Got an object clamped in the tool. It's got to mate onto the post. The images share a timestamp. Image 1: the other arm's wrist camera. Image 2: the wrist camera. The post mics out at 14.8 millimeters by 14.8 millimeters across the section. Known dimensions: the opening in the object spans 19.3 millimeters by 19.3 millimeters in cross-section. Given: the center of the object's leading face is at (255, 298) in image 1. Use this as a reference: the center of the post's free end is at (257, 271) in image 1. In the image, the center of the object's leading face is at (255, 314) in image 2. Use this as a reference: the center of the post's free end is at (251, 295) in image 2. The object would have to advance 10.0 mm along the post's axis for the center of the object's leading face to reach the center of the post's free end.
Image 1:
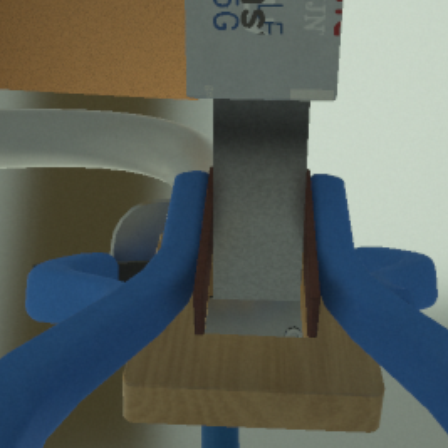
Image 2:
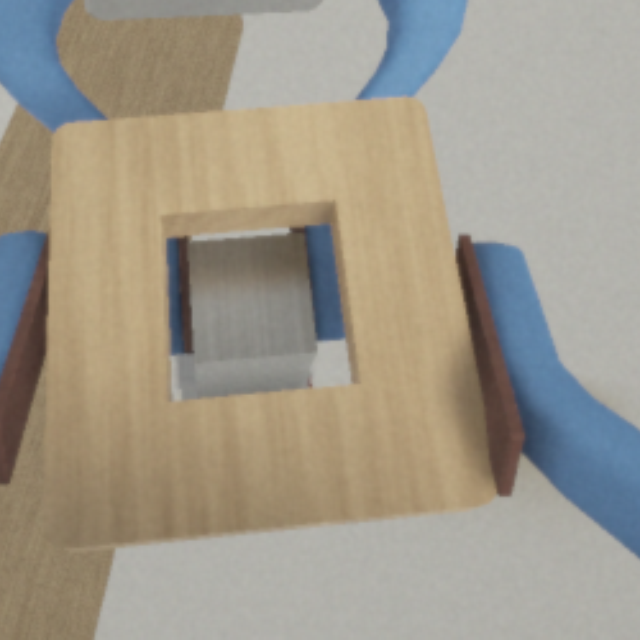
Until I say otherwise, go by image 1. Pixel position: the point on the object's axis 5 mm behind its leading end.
(254, 319)
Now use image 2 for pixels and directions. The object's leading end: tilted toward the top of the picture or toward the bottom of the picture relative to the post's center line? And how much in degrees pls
down, 1 deg
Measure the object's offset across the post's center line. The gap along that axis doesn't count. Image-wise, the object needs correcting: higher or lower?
Higher
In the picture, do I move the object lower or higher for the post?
Move it higher in the picture.
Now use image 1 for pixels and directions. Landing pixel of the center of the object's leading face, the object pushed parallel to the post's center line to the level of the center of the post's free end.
(256, 255)
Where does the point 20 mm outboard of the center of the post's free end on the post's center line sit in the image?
(255, 356)
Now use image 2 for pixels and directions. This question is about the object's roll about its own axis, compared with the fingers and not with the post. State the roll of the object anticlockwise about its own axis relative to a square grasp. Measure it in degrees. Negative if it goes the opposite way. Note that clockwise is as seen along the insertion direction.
6
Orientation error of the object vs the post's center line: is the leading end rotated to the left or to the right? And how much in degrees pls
right, 2 deg
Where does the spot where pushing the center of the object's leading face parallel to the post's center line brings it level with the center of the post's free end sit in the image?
(252, 333)
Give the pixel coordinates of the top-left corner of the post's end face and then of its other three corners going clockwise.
(187, 241), (303, 232), (317, 352), (194, 363)
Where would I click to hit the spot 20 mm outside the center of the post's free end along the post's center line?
(256, 248)
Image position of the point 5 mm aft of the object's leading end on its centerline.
(256, 302)
